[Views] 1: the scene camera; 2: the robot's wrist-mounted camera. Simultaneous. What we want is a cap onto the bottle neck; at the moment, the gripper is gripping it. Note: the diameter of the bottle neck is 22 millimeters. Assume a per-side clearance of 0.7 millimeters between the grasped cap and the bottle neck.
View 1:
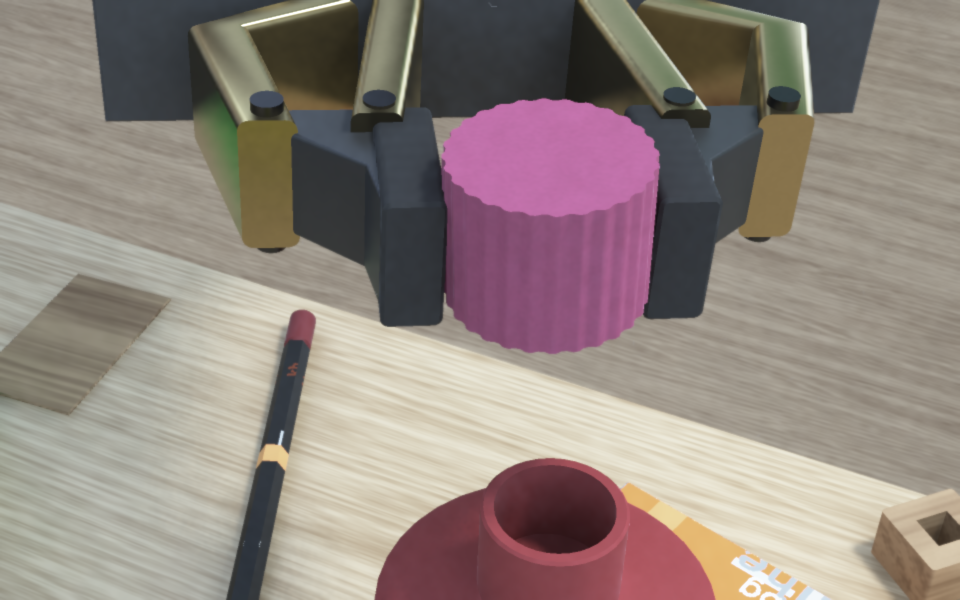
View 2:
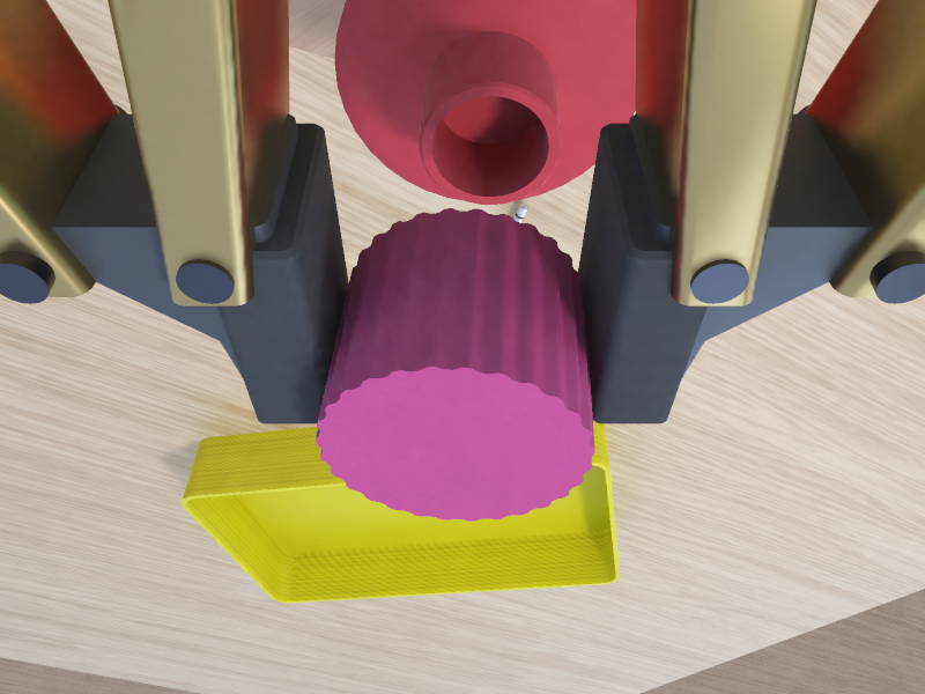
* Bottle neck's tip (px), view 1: x=555, y=508
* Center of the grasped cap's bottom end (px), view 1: x=545, y=288
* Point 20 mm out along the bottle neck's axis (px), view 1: x=564, y=405
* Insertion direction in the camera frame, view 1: [-0.03, 0.79, 0.61]
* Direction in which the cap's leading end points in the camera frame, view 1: [0.00, 0.79, 0.62]
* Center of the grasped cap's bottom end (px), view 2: x=466, y=300
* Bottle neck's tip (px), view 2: x=490, y=149
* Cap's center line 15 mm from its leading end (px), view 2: x=458, y=404
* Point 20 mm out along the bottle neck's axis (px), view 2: x=490, y=234
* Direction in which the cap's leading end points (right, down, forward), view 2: [0.06, -0.76, 0.65]
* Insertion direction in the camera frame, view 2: [0.02, -0.75, 0.66]
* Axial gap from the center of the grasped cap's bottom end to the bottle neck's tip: 37 mm
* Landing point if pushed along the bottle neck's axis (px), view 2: x=470, y=123
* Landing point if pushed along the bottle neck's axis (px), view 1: x=530, y=487
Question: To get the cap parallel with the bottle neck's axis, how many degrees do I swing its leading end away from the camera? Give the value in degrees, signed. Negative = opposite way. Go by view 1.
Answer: -0.6
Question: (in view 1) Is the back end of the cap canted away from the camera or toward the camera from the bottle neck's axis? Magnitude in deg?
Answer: Toward, 0.6°
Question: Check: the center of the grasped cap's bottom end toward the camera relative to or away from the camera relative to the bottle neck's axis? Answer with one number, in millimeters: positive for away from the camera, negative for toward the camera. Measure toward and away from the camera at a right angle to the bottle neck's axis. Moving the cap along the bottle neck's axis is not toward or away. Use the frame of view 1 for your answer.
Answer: 4
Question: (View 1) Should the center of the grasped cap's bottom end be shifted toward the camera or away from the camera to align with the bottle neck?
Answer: Toward
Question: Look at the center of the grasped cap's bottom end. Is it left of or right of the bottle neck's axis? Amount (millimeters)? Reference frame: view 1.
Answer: Left, 4 mm
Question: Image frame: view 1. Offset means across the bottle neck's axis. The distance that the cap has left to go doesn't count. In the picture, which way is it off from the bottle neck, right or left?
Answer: left
